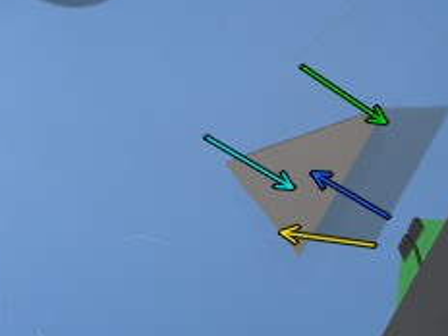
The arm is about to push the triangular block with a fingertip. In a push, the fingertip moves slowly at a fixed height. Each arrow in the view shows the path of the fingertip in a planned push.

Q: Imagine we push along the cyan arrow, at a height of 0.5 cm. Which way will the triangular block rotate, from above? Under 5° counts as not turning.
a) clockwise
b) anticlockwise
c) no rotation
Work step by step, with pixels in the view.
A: The push goes from (206, 137) to (292, 187).
In the view, it goes mostly right.
The center of mass is at (305, 171).
The push's line passes below the center of mass.
Pushing right, below the center of mass, turns it counterclockwise.
Answer: b
